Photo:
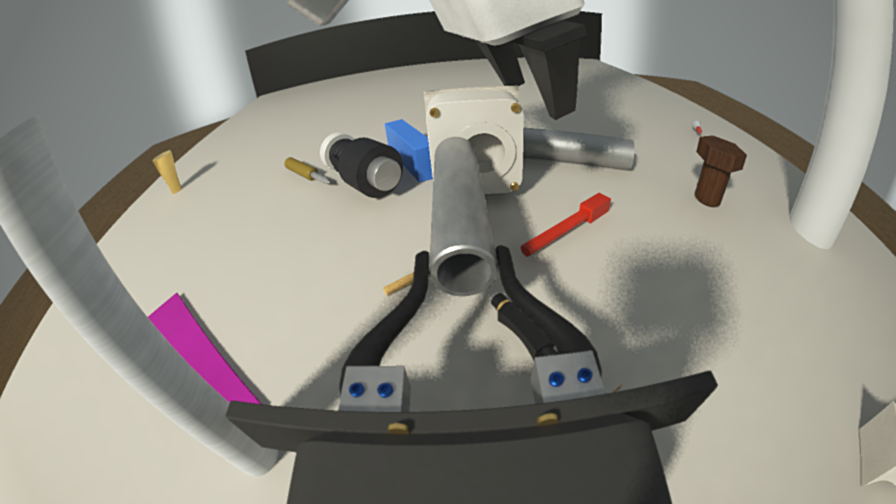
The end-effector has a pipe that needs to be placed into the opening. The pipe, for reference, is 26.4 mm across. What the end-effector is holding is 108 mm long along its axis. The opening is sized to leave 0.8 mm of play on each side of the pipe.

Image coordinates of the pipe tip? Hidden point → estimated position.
[455, 155]

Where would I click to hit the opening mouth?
[483, 153]

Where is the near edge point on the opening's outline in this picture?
[480, 133]

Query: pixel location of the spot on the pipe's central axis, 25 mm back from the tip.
[456, 173]

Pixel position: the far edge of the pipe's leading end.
[458, 173]

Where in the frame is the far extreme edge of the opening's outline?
[486, 172]

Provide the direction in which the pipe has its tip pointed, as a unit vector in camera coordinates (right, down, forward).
[-0.01, -0.64, 0.77]

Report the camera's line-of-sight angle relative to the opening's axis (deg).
24 degrees

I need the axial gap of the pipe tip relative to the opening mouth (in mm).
1.8 mm

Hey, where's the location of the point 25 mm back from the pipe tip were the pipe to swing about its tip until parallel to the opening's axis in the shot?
[456, 173]
